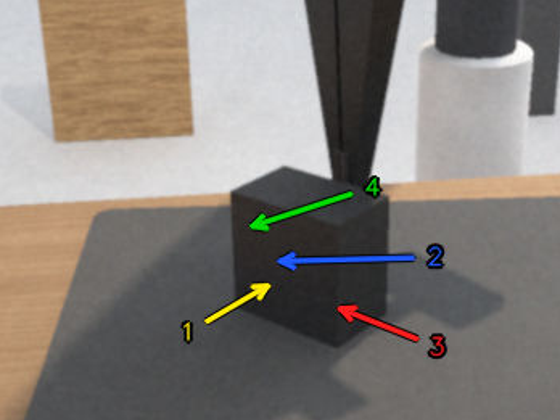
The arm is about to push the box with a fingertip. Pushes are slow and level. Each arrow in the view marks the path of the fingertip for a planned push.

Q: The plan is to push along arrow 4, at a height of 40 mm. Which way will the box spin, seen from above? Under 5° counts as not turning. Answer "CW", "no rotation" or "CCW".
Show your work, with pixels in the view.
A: The push goes from (350, 194) to (252, 226).
In the view, it goes mostly left.
The center of mass is at (309, 253). Projected to the push's height, it's at (309, 233).
The push's line passes above the center of mass.
Pushing left, above the center of mass, turns it counterclockwise.
Answer: CCW
